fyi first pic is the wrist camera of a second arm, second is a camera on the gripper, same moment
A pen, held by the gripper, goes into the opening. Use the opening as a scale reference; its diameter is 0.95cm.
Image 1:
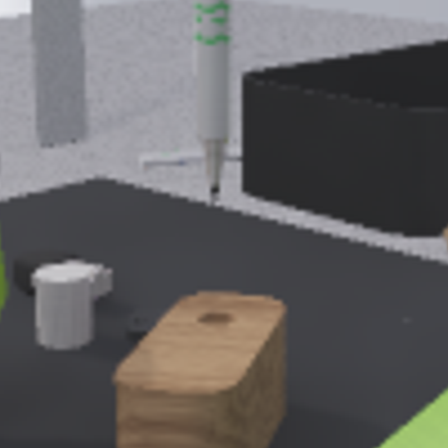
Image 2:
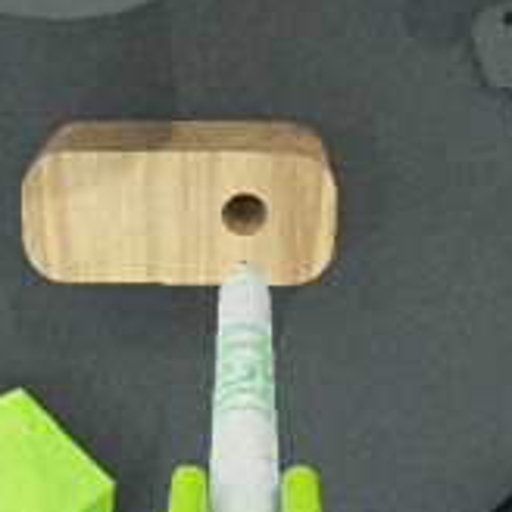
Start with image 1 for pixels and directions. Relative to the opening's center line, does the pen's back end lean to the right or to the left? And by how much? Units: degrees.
0°
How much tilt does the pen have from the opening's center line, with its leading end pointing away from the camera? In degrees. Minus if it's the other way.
0
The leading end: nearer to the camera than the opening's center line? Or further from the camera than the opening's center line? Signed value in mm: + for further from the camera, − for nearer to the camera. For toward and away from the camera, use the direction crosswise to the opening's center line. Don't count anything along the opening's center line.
0
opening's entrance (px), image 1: [217, 318]
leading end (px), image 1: [214, 202]
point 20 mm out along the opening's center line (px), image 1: [216, 244]
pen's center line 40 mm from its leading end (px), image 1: [213, 42]
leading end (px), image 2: [244, 262]
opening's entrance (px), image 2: [244, 215]
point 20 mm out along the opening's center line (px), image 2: [244, 245]
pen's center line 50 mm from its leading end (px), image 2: [244, 375]
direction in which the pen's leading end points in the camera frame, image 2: [0.00, -0.51, 0.86]
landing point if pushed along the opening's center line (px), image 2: [244, 213]
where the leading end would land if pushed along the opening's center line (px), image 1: [216, 318]
